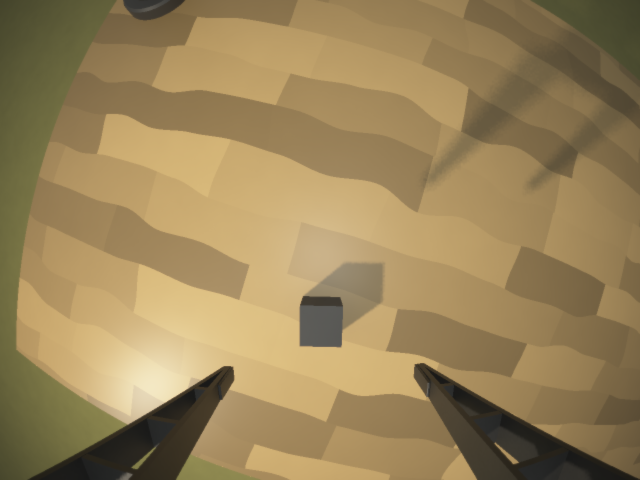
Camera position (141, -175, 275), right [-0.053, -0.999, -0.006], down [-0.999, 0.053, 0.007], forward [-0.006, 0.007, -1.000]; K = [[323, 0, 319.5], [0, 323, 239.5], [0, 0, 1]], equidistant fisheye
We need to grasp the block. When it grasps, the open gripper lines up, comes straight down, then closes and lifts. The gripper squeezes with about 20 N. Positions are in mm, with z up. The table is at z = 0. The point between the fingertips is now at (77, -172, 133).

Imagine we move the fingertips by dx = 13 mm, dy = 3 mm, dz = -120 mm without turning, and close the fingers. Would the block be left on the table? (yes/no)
no

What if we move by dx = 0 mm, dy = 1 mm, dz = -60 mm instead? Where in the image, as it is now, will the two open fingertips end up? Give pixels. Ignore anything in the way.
(256, 336) and (387, 335)

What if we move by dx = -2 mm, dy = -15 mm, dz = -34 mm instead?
(274, 352) and (422, 348)

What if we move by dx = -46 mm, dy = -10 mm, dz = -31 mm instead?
(273, 419) and (414, 415)

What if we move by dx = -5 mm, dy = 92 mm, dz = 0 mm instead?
(90, 368) and (225, 388)
